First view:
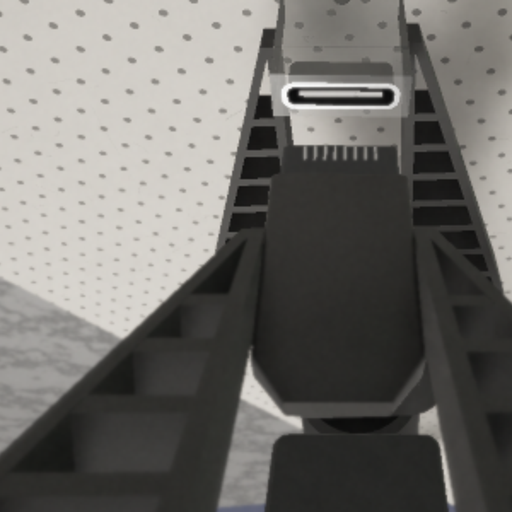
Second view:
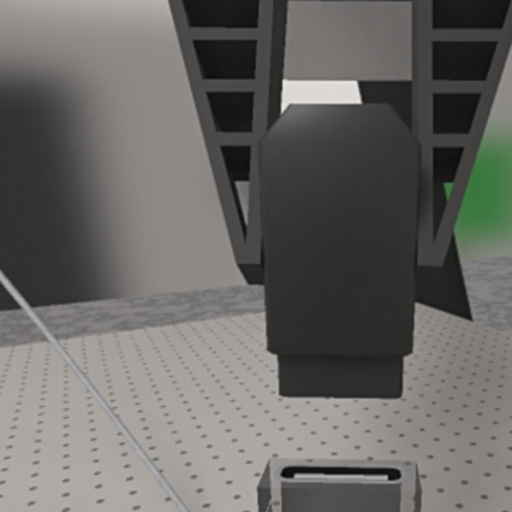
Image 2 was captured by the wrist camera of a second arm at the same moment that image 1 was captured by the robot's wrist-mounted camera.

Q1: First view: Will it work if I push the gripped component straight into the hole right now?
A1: Yes. It's lined up and straight, so push it straight in.
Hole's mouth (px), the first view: (340, 96)
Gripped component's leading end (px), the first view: (340, 152)
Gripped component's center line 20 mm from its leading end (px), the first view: (339, 235)
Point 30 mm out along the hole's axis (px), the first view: (339, 204)
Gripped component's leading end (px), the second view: (340, 394)
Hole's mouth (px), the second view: (341, 473)
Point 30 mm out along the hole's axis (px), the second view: (340, 327)
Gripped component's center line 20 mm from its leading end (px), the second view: (340, 290)
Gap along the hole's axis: 16.9 mm
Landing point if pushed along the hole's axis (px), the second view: (341, 473)
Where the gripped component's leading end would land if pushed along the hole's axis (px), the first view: (340, 96)
